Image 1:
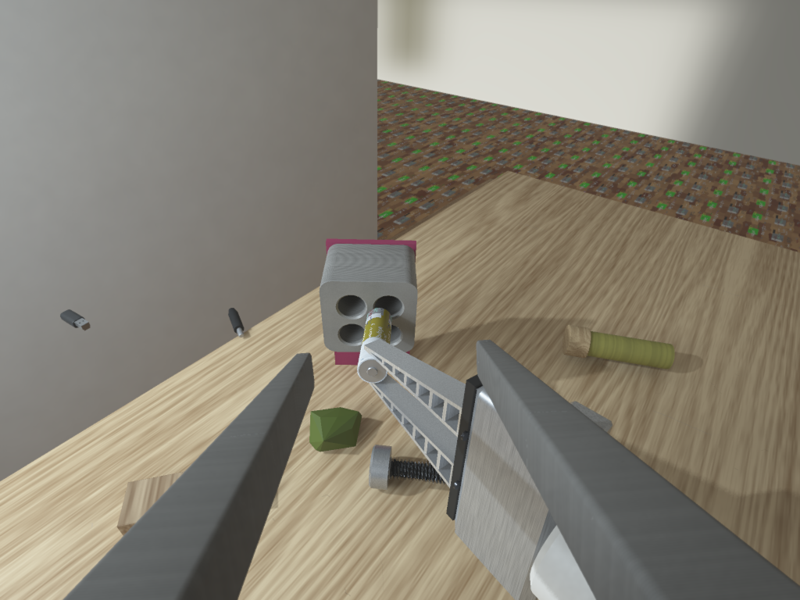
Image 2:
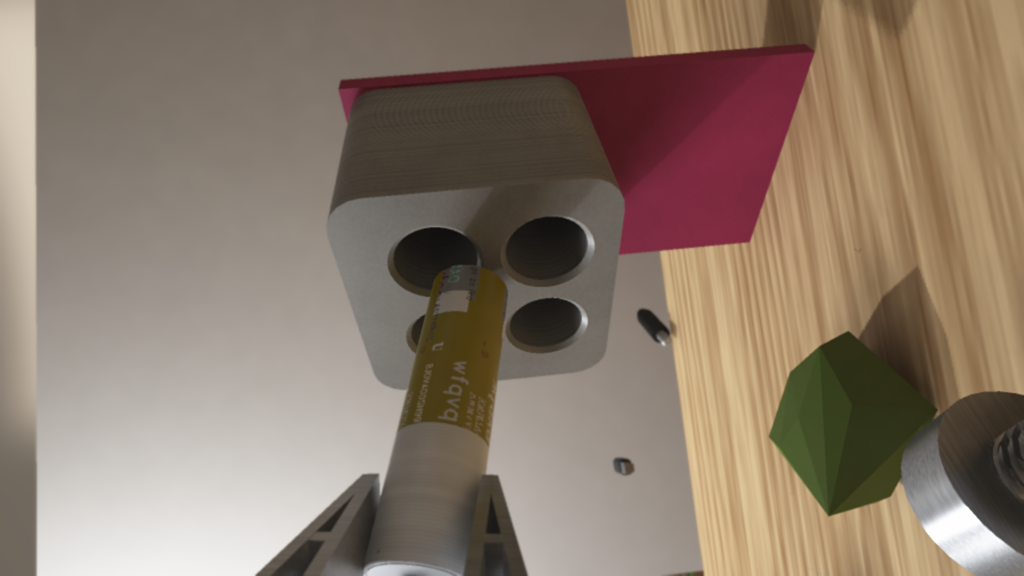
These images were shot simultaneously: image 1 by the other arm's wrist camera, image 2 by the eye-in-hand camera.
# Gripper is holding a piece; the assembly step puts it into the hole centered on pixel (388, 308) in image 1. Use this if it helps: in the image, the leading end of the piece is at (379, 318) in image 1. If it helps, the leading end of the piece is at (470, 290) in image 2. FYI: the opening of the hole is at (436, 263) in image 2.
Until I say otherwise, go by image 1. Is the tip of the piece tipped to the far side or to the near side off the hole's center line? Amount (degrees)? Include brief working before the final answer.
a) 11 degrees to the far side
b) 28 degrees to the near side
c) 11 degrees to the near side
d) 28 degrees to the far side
Tip at (379, 318)
50 mm back along its center line: (374, 357)
If it were straight, that would be at (377, 369)
The difference has a component of 10.8 px to the near side
At about 1.12 px/mm, that's 10.8 / 1.12 = 9.6 mm
Its rear end leans asin(9.6 / 50) = 11° that way, so its tip points to the far side
Answer: a
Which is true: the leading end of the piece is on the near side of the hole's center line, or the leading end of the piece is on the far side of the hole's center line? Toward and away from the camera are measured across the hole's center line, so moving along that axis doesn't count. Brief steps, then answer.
Image 1: tip at (379, 318), hole at (388, 308)
Image 2: tip at (470, 290), hole at (436, 263)
Let g be the gap along the axis, d the offset away from image 1's camera, and s the offset to the right in image 1
s ≈ -6.5 mm
In image 1 it looks 8.0 mm out along the axis: 0.62 g + 0.78 d + 0.01 s = 8.0
In image 2 it looks 8.2 mm across the axis (right is positive): 0.99 d - 0.11 s = 8.2
Solving: g = 3.5 mm, d = 7.6 mm
Answer: Far side
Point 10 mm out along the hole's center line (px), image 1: (388, 316)
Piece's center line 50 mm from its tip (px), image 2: (433, 491)
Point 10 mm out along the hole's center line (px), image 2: (436, 293)
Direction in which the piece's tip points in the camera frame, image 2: [0.09, -0.73, 0.67]
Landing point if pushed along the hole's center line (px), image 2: (470, 280)
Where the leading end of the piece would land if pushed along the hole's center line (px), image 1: (379, 315)
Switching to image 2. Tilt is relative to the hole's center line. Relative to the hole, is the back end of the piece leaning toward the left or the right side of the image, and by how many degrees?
Toward the left side, 11 degrees
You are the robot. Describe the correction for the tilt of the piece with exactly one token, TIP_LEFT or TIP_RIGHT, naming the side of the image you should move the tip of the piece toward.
TIP_LEFT
